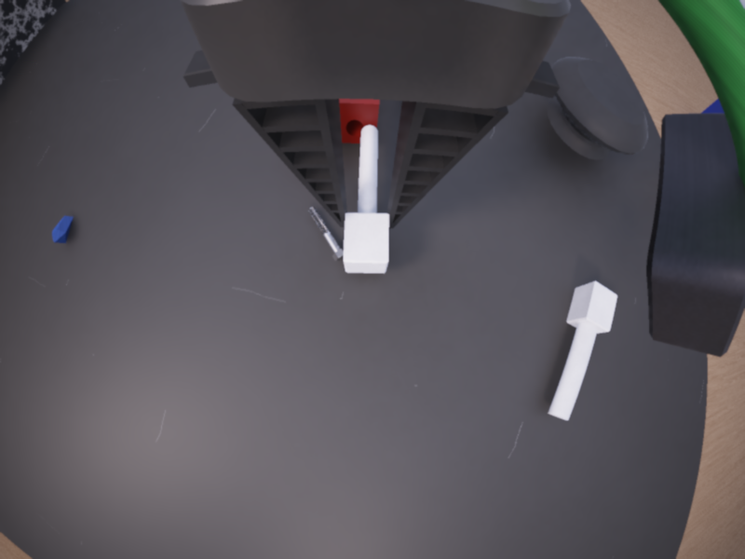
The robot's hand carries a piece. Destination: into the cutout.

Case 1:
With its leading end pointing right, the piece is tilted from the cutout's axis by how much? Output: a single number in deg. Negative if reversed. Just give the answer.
0
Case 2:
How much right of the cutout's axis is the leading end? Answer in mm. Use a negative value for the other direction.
10
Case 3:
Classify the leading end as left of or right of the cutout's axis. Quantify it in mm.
10 mm right
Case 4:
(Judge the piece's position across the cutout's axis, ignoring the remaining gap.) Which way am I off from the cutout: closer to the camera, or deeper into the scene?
Deeper into the scene.
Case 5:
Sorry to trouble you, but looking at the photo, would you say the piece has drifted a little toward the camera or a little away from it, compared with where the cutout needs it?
away
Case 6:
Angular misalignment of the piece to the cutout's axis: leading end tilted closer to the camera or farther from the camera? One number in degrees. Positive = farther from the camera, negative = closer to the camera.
0
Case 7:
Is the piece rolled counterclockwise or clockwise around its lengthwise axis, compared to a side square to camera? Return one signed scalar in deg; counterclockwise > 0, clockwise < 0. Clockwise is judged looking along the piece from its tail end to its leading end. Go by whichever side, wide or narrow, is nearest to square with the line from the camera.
0
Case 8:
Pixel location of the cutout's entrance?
[354, 128]
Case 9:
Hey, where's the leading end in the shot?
[369, 133]
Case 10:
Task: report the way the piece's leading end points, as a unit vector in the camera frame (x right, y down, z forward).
[0.01, -0.98, 0.22]
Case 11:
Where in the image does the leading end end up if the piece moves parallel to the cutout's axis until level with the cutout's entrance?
[369, 130]
